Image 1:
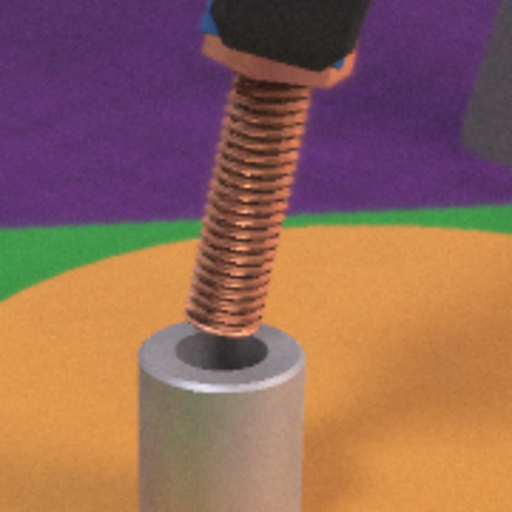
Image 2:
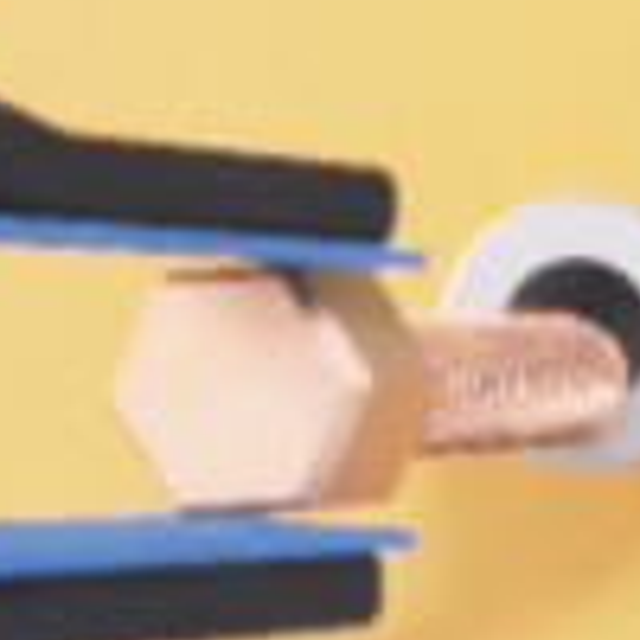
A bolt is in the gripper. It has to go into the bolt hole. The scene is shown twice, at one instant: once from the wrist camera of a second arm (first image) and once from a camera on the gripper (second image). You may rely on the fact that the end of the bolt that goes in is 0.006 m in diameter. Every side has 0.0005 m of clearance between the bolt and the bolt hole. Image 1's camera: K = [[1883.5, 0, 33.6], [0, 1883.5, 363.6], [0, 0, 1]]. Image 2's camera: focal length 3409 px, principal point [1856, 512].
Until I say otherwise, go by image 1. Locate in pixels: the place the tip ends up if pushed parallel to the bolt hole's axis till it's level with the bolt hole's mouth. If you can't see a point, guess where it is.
[220, 337]
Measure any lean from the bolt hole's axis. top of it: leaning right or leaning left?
right
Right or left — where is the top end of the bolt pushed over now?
It is pushed over to the right.
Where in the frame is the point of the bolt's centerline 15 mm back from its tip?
[261, 133]
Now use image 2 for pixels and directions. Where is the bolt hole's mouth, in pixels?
[578, 333]
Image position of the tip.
[567, 382]
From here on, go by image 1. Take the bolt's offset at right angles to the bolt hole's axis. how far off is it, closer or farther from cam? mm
farther, 2.2 mm
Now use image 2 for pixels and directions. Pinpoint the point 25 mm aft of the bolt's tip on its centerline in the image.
[243, 391]
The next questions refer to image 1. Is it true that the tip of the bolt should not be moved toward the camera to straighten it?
Yes
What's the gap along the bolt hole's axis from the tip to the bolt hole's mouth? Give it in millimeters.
1.3 mm
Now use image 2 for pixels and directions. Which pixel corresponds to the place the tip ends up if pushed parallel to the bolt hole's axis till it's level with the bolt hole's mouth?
[576, 382]
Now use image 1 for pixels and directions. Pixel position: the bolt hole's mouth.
[221, 350]
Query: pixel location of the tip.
[221, 322]
